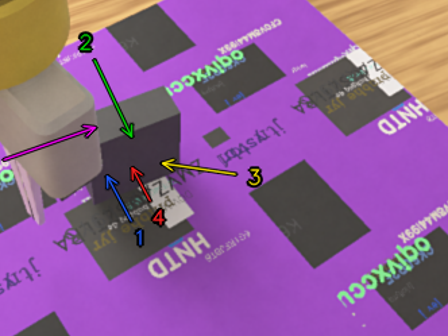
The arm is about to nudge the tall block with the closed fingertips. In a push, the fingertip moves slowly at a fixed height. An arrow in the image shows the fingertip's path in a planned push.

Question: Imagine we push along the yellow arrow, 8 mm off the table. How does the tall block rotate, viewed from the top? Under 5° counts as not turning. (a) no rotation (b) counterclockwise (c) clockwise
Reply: b
